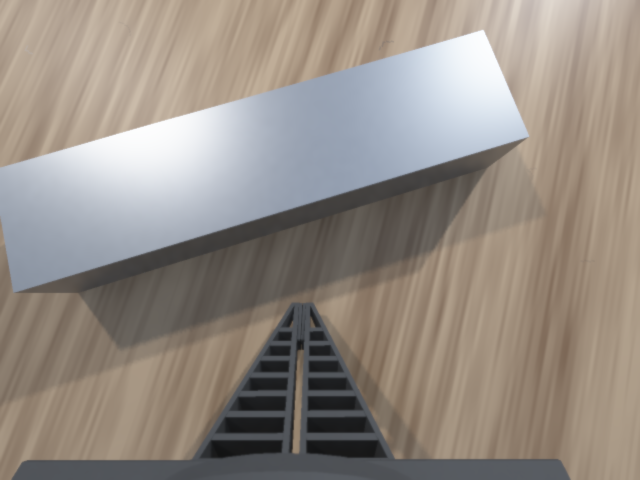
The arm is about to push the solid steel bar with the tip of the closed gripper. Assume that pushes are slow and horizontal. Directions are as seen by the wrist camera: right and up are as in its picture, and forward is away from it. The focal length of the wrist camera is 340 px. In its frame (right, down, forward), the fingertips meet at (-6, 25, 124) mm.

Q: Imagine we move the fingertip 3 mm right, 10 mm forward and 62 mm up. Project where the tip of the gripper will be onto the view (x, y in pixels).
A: (310, 145)

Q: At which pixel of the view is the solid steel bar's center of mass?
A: (269, 168)

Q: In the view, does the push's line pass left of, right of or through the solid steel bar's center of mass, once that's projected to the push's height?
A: Right of it

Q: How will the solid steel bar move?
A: It slides, and turns counterclockwise by about 20° (seen from above).

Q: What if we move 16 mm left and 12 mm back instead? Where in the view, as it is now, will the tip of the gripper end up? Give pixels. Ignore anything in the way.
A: (252, 314)
